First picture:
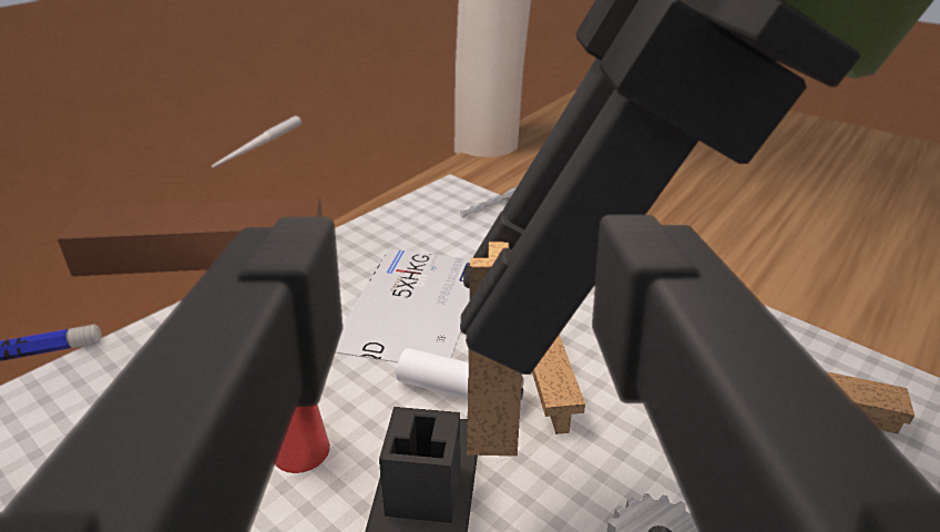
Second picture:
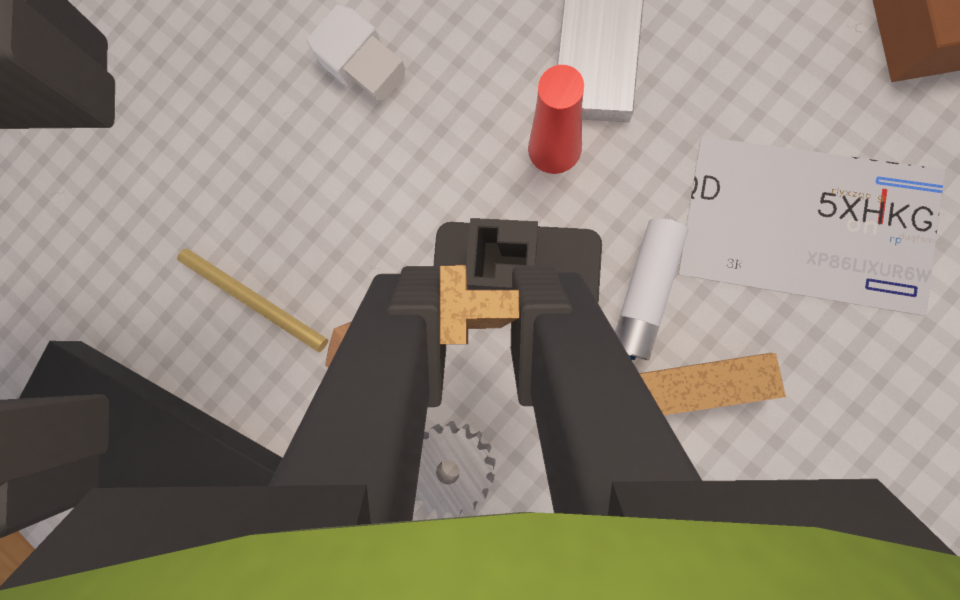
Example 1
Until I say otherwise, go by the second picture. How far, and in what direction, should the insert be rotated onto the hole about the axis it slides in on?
5 degrees clockwise
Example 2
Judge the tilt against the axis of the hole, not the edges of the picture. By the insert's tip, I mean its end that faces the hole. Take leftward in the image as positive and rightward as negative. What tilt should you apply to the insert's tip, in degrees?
-7°
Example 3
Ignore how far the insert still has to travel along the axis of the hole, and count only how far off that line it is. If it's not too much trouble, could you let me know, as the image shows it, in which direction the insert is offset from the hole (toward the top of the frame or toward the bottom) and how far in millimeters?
Toward the bottom of the frame, 22.6 mm
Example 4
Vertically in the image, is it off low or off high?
Low
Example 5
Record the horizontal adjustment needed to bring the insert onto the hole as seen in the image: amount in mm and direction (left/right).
7.3 mm right
